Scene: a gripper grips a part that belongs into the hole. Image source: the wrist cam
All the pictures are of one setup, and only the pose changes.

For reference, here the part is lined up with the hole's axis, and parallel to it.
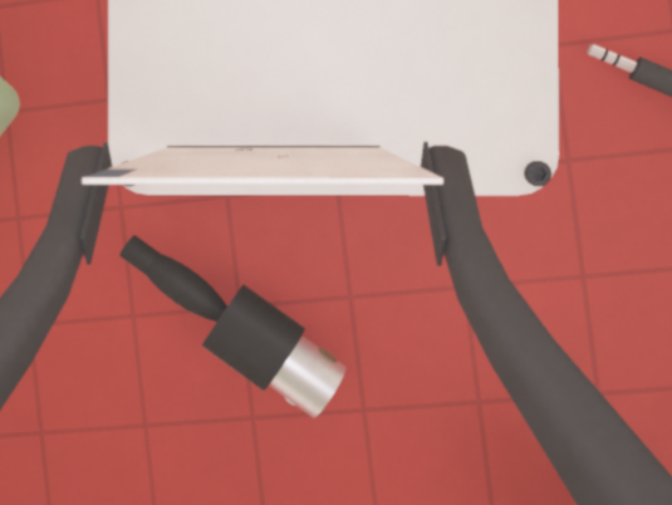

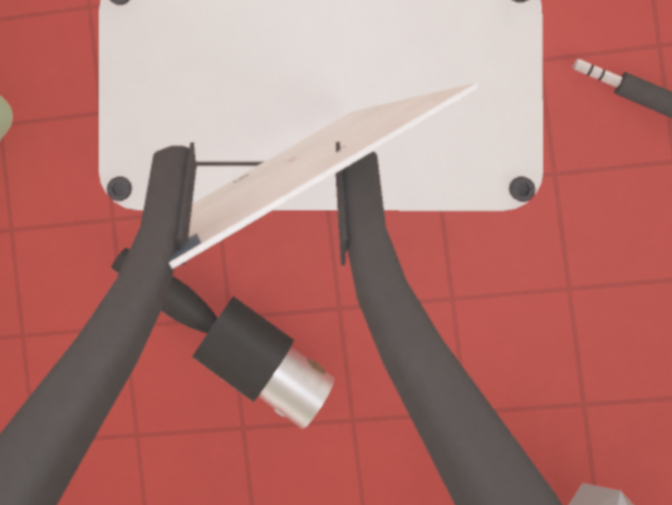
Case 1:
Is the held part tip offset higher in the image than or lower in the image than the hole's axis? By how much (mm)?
0.1 mm higher

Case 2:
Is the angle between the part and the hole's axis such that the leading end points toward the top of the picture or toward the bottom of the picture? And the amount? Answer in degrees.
4 degrees down

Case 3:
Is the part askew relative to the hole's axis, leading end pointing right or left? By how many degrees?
9 degrees left

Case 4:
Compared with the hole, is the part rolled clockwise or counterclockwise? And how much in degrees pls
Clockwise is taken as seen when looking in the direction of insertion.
29 degrees counterclockwise

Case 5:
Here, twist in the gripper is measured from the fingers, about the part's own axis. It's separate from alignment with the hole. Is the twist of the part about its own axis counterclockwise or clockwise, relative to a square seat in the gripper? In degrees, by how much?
30 degrees counterclockwise

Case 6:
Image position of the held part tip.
[260, 165]

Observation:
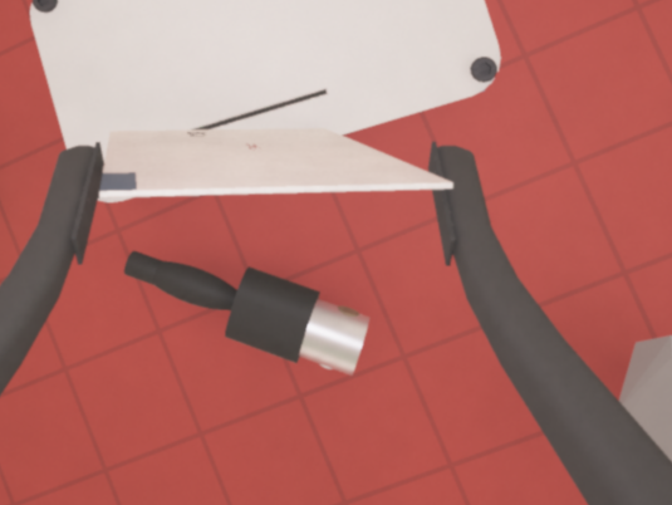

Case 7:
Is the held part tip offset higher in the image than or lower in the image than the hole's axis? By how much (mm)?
2.4 mm lower

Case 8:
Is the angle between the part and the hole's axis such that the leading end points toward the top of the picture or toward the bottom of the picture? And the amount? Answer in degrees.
6 degrees up

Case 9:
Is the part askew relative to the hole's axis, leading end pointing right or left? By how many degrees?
14 degrees left

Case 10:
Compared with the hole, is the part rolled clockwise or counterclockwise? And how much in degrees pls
17 degrees clockwise

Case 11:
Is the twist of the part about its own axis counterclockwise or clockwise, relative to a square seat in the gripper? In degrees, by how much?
0 degrees

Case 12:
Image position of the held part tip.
[219, 131]
